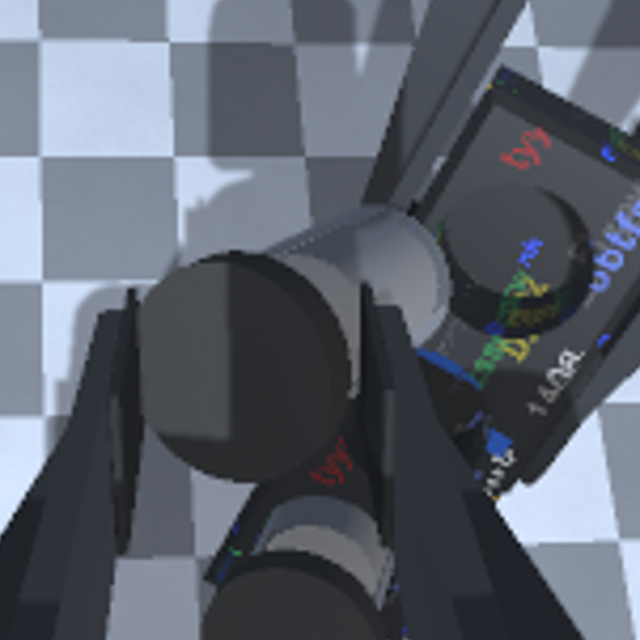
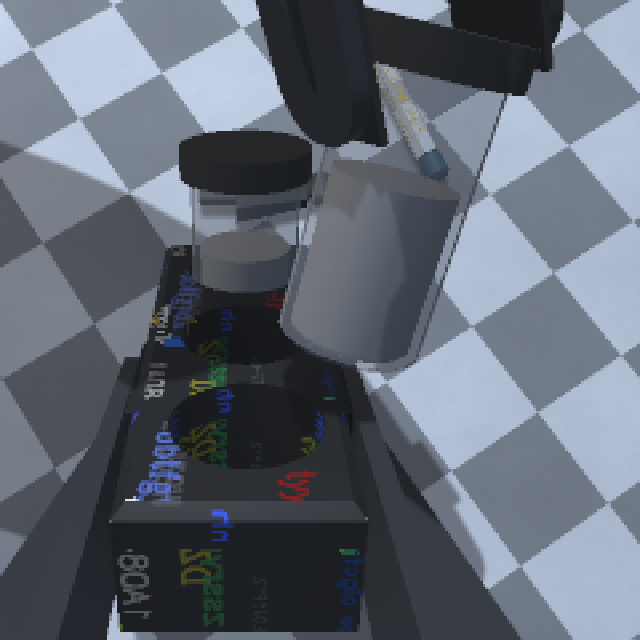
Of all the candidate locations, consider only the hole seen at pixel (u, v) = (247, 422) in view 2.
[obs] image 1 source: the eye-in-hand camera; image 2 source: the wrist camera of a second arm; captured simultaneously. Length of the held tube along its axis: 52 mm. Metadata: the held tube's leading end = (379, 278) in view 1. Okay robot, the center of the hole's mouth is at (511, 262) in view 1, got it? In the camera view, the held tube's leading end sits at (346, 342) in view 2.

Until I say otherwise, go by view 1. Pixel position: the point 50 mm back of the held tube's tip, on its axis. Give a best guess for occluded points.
(231, 370)
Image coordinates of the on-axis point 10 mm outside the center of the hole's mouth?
(507, 280)
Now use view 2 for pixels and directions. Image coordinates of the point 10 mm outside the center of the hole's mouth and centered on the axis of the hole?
(247, 369)
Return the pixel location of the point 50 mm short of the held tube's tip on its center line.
(439, 36)
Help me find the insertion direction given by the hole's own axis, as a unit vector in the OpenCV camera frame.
[0.00, 0.88, 0.48]
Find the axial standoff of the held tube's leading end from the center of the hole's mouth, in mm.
10 mm
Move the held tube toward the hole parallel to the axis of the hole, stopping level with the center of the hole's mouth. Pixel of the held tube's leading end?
(343, 391)
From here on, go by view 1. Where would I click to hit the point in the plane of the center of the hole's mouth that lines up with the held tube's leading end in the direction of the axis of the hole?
(388, 261)
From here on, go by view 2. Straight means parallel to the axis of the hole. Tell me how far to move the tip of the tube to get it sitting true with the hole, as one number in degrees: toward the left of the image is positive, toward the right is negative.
-12°
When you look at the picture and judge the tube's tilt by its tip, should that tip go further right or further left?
The tip should go further right.
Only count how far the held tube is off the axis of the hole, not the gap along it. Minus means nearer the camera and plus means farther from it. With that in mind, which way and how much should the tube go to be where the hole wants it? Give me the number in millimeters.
-11 mm
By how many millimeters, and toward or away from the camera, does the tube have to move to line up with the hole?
11 mm toward the camera.
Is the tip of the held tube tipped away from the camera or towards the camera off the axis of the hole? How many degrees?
Towards, 5°
